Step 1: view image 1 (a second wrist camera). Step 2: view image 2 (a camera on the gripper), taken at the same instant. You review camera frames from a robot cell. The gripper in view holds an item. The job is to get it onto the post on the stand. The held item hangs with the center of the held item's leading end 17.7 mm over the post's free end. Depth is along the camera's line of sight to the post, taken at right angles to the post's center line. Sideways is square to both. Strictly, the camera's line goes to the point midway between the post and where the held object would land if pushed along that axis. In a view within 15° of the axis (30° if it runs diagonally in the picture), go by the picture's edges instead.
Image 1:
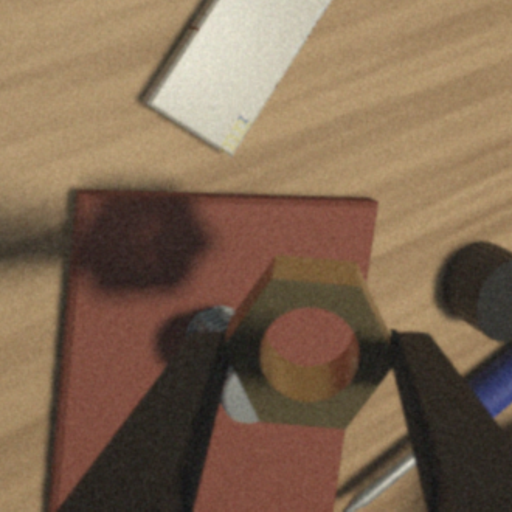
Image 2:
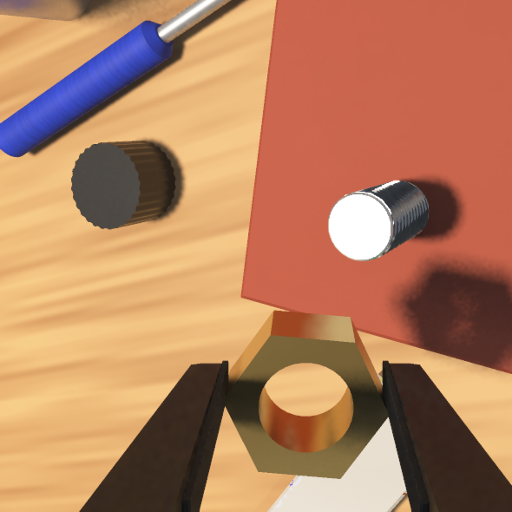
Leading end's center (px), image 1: (309, 323)
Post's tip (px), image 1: (256, 391)
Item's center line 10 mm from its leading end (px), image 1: (309, 354)
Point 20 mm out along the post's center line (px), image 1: (305, 460)
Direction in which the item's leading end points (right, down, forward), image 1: [0.00, -0.14, 0.99]
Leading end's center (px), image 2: (305, 375)
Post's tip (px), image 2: (359, 227)
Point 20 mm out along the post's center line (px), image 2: (309, 247)
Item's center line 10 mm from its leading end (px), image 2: (306, 407)
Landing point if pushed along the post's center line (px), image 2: (349, 340)
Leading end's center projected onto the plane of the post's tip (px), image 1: (264, 279)

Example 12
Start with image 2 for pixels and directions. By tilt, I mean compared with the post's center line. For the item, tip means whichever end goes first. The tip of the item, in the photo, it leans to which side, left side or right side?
left

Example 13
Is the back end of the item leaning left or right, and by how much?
Right, 24°

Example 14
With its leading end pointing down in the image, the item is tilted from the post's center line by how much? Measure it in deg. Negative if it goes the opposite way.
-3

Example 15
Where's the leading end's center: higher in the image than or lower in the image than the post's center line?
Lower

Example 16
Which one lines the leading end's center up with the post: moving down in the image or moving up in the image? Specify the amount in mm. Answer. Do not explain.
Up, 19.5 mm
